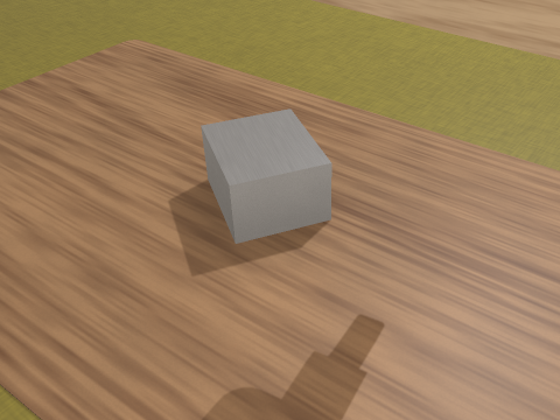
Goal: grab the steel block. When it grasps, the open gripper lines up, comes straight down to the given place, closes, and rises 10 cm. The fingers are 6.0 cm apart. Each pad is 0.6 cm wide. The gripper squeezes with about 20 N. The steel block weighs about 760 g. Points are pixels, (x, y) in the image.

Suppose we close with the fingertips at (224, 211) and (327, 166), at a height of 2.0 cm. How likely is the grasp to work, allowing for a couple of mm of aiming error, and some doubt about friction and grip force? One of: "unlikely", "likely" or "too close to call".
too close to call
